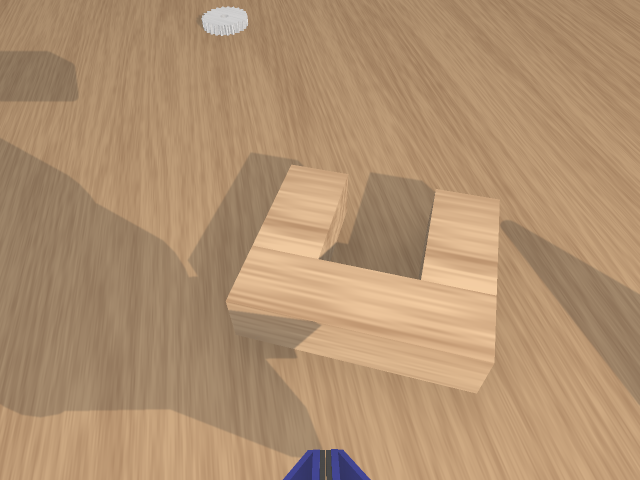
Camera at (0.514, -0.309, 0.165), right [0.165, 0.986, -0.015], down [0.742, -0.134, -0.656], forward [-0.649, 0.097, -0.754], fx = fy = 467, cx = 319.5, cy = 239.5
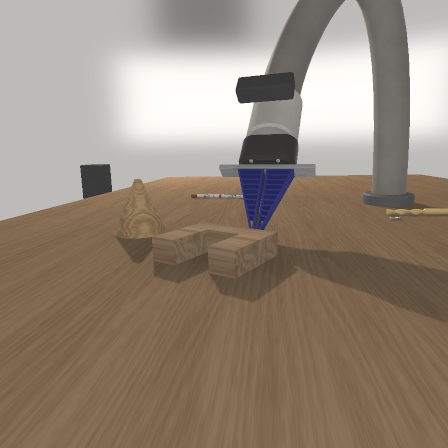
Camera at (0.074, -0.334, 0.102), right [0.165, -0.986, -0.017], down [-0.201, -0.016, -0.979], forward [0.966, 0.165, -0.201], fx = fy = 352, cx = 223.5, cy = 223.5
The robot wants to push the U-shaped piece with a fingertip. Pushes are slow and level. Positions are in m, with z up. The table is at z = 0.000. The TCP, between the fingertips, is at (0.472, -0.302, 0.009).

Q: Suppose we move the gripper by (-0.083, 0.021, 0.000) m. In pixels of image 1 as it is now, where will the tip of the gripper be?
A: (339, 253)

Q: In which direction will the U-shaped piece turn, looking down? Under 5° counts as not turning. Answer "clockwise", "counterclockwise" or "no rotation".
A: clockwise
